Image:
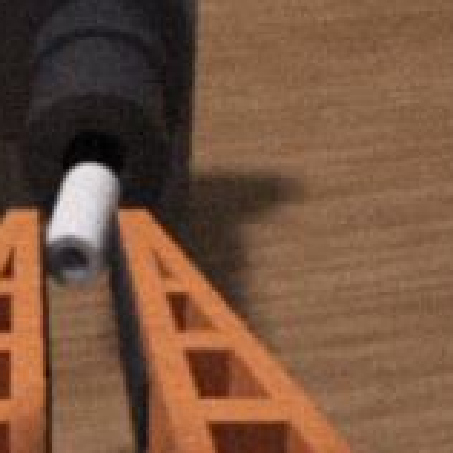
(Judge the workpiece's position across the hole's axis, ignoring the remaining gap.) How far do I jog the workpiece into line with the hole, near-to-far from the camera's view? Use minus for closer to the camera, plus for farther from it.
+0.9 mm

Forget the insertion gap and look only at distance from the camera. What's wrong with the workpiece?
Too close to the camera.

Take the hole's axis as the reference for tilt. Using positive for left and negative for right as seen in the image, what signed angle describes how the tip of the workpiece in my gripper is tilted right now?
-6.2°
